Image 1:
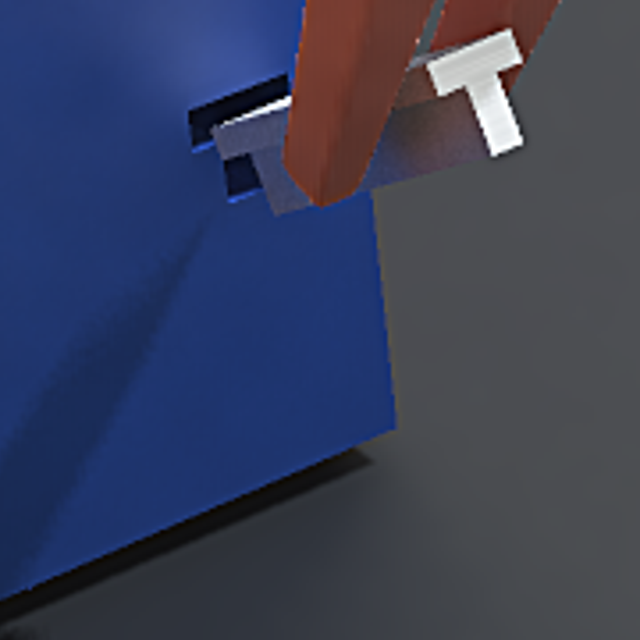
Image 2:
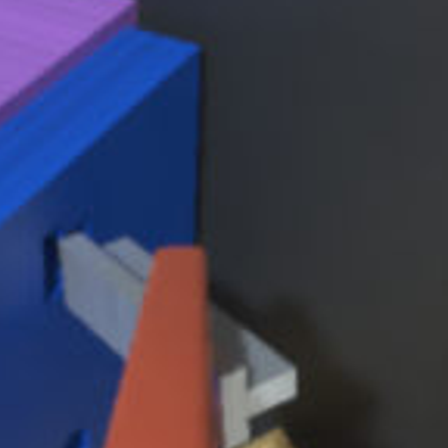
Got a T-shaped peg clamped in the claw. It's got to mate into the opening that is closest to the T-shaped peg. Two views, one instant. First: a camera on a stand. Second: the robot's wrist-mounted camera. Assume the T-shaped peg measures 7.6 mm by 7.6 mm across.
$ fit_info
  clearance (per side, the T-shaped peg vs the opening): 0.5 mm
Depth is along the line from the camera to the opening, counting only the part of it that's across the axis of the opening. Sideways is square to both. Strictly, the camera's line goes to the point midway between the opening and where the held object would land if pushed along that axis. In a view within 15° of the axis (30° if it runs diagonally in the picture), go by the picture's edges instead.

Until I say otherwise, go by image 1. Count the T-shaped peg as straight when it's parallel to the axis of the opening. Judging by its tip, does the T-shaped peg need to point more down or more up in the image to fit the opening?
up
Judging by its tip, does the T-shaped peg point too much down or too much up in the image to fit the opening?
down
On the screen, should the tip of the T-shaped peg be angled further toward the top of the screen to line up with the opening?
Yes
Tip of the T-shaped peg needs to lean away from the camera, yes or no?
No
